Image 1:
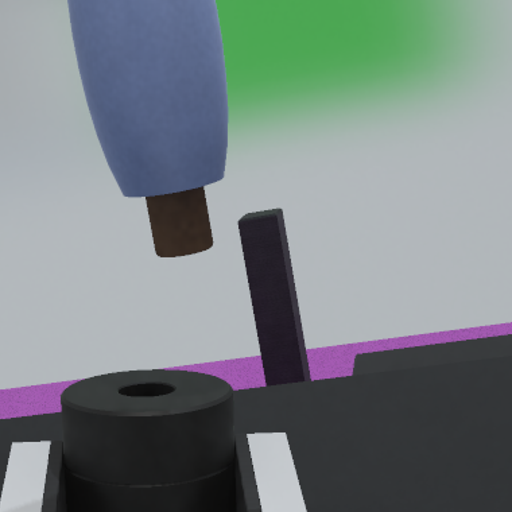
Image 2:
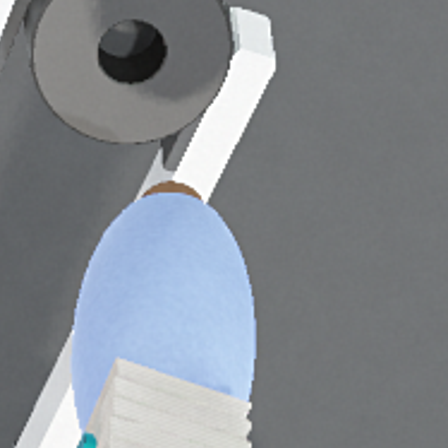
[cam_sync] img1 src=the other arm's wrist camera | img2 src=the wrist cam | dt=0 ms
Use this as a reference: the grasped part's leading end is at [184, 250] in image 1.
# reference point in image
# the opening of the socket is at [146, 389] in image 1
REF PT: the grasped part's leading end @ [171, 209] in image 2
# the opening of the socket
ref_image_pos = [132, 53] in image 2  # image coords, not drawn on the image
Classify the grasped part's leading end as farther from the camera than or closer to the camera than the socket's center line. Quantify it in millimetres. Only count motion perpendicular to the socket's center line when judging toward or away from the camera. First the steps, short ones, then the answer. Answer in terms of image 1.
Image 1: tip at [184, 250], socket at [146, 389]
Image 2: tip at [171, 209], socket at [132, 53]
Let g be the gap along the axis, d the offset away from image 1's camera, and s the offset to the right in image 1
s ≈ 5.1 mm
In image 1 it looks 15.5 mm out along the axis: 0.97 g + 0.25 d = 15.5
In image 2 it looks 15.7 mm out along the axis: 0.4 g - 0.75 d + 0.53 s = 15.7
Solving: g = 18.0 mm, d = -7.7 mm
So: 7.7 mm closer

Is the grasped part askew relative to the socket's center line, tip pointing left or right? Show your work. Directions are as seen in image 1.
Tip at [184, 250]
20 mm back along its center line: [153, 73]
If it were straight, that would be at [178, 70]
The difference has a component of 25.5 px left
At about 9.1 px/mm, that's 25.5 / 9.1 = 2.8 mm
Its rear end leans asin(2.8 / 20) = 8° that way, so its tip points right
So: right

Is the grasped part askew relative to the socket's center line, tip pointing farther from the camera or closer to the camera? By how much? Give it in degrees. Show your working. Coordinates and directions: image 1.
If it were straight, the grasped part would be seen about 83° from end-on
It's seen about 79° from end-on
Its rear end leans 83 - 79 = 4° closer to the camera, so its tip points farther from the camera
So: 4° farther

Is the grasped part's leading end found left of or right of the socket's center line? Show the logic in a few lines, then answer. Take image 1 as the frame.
Tip at [184, 250], socket at [146, 389]
Gap along the axis ≈ 18.1 mm
Pushed straight in, it lands at [190, 404]
Its miss has a component of 43.0 px right
Scale that way ≈ 8.35 px/mm
Offset = 43.0 / 8.35 = 5.1 mm
So: right
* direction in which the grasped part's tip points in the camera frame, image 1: [0.18, 0.96, 0.22]
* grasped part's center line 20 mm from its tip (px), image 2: [165, 313]
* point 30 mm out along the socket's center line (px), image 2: [167, 181]
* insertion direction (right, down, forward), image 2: [-0.10, -0.48, 0.87]
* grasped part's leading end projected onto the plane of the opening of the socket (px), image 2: [151, 131]
